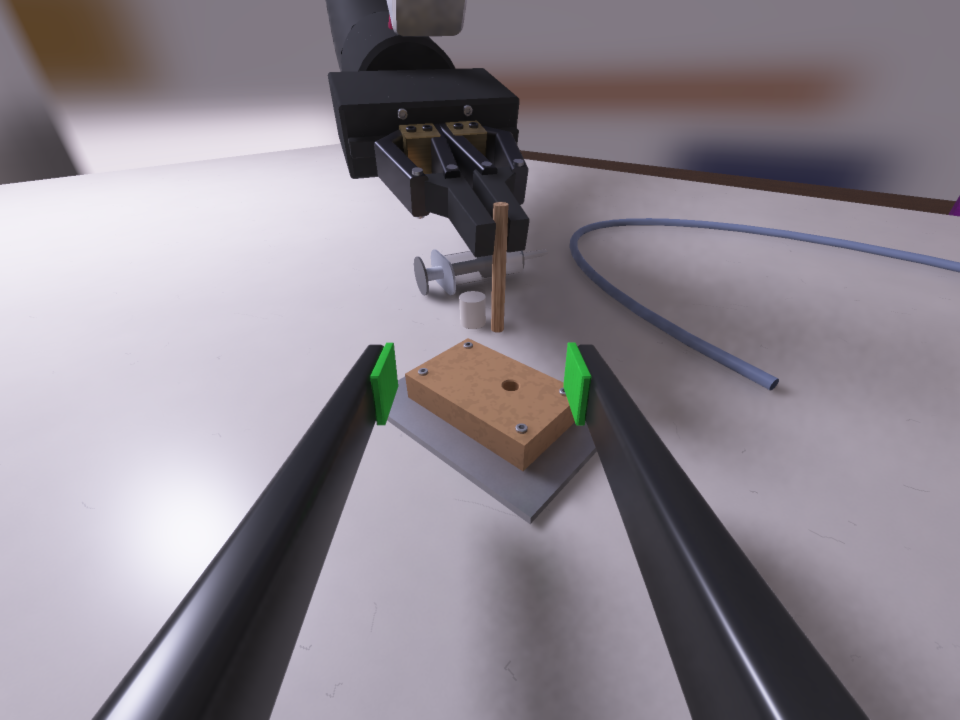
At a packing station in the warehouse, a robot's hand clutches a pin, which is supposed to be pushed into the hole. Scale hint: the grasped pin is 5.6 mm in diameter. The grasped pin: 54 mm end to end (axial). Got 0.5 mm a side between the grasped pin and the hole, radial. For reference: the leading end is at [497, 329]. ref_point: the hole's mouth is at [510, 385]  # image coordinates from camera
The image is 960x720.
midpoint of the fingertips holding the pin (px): [501, 238]
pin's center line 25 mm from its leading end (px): [498, 276]
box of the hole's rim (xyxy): [502, 380, 519, 390]
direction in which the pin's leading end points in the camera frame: [0.00, 0.83, 0.56]
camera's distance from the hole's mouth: 17.2 cm
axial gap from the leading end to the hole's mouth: 10 mm
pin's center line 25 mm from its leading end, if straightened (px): [497, 276]
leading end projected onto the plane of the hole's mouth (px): [497, 348]
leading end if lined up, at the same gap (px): [511, 364]

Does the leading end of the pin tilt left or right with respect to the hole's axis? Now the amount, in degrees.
1° left

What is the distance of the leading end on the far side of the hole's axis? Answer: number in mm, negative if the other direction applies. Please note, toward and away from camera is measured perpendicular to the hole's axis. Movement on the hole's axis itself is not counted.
27

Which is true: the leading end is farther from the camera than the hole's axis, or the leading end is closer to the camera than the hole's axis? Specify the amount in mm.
27 mm farther
